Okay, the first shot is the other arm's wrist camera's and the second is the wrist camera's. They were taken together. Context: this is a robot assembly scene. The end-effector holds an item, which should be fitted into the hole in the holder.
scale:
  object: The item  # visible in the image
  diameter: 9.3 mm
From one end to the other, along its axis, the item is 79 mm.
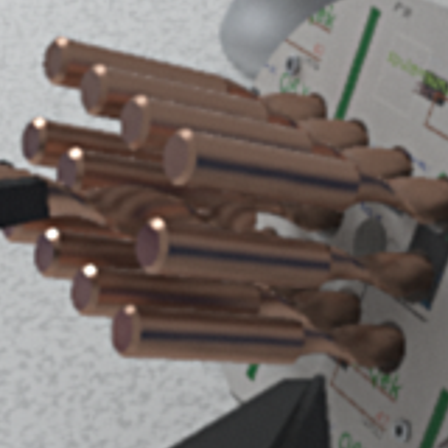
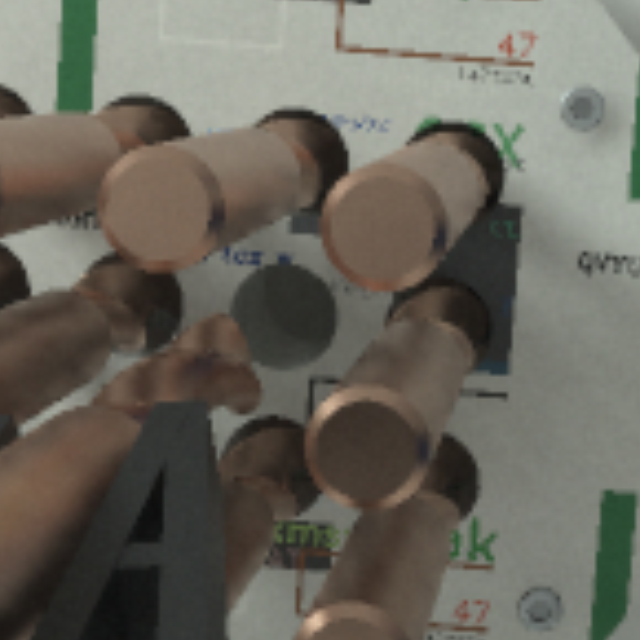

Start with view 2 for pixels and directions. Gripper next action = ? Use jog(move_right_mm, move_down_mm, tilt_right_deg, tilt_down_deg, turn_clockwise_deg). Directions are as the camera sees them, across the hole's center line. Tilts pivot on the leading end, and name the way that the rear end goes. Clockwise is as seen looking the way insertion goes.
jog(-0.2, 0.0, 0, 0, 0)

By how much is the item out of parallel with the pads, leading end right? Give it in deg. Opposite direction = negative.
0
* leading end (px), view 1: (250,227)
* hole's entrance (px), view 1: (369,244)
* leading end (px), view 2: (228,363)
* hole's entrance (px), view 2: (283,316)
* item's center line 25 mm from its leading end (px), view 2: (162,417)
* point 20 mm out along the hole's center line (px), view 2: (247,346)
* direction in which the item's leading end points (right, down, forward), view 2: [0.03, -0.10, 0.99]
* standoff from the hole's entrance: 30 mm
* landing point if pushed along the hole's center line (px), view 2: (285,316)
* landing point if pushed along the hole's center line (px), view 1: (370,244)
